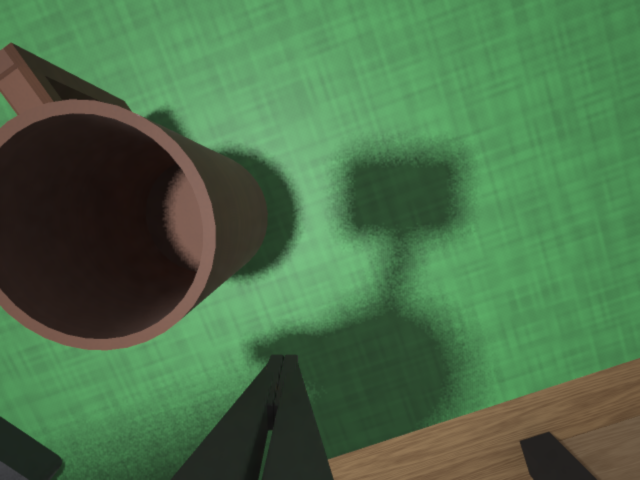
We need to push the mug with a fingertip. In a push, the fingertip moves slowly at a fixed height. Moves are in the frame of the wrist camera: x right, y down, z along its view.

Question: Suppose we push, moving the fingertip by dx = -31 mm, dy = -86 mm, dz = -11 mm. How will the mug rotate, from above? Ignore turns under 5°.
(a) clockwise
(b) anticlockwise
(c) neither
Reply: b
